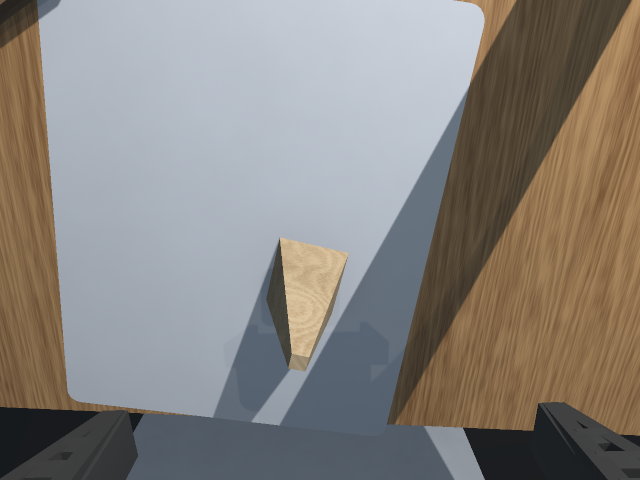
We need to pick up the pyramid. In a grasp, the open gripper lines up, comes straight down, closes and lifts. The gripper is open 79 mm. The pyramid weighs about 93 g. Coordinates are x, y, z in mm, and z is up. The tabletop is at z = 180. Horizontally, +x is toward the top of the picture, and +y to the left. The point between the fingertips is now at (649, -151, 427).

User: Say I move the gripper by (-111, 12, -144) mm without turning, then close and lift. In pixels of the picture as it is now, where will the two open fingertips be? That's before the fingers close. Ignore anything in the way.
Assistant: (242, 394) and (370, 391)

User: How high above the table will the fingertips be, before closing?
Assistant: 103 mm

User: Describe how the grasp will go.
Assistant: The fingers miss it, and close on air.

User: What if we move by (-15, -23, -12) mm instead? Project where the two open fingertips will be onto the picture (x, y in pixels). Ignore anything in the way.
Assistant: (262, 445) and (597, 440)

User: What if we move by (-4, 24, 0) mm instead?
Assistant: (20, 448) and (411, 442)
